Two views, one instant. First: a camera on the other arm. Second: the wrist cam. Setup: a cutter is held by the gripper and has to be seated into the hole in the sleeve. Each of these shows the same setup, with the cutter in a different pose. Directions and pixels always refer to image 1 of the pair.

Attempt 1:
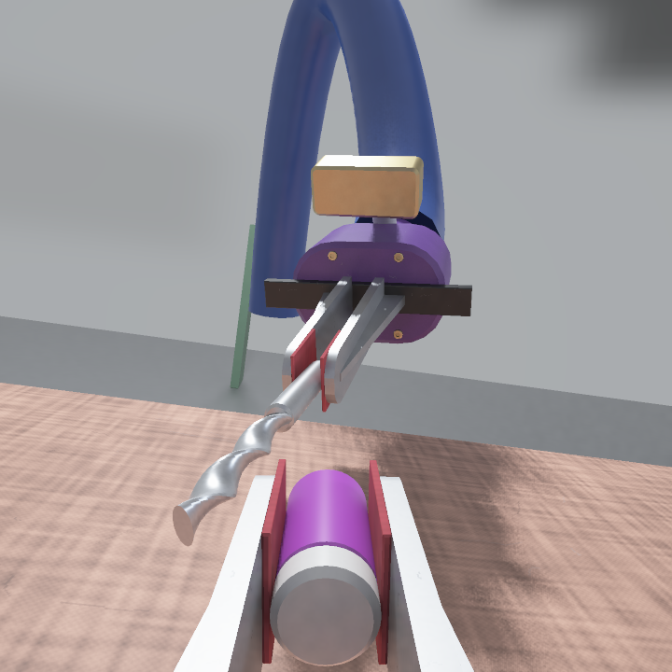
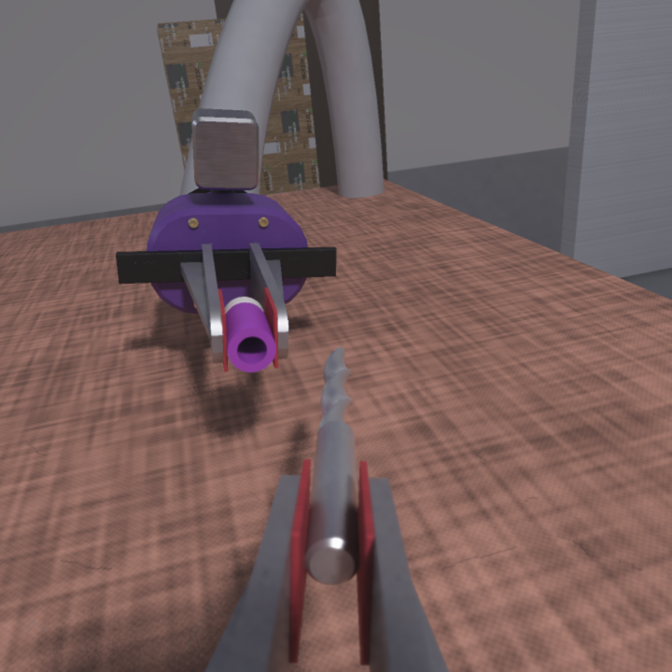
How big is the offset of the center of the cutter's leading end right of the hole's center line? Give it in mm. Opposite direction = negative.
-27

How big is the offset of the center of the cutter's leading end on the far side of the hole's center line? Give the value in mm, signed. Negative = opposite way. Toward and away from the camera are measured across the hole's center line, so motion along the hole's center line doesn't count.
12

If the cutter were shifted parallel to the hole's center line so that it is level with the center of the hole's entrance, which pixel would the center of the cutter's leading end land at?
[181, 528]

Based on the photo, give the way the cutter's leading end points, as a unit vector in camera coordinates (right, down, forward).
[-0.23, 0.25, -0.94]

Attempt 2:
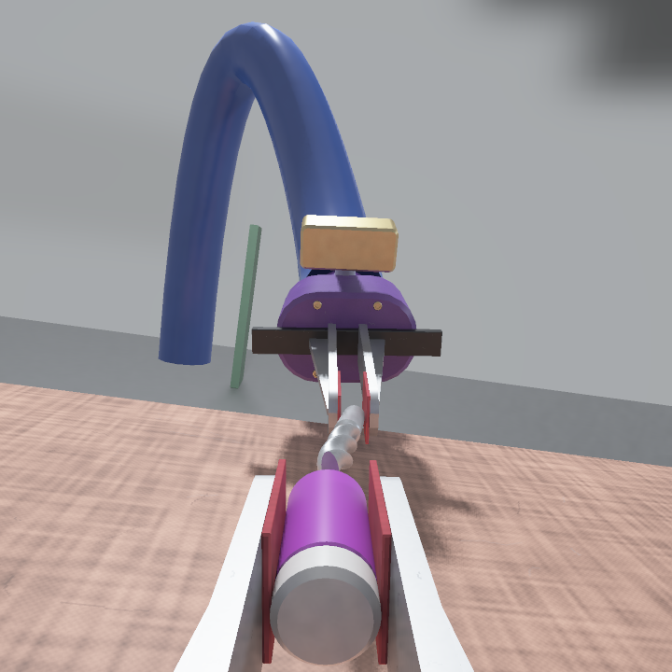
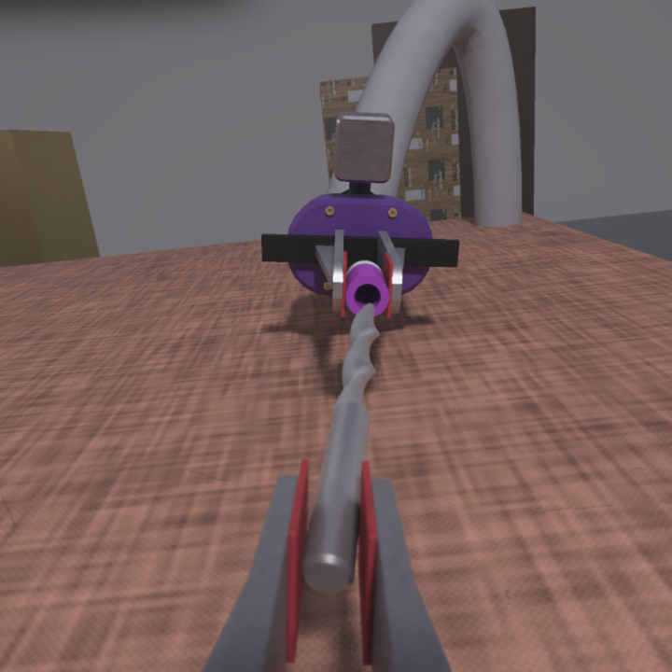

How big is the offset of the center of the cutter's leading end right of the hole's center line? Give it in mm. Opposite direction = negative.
1

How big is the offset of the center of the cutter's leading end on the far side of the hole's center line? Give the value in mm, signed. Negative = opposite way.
1

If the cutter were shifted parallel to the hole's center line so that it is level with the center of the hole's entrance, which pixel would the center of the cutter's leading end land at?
[330, 513]

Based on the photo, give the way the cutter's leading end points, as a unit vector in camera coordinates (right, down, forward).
[-0.08, -0.01, -1.00]
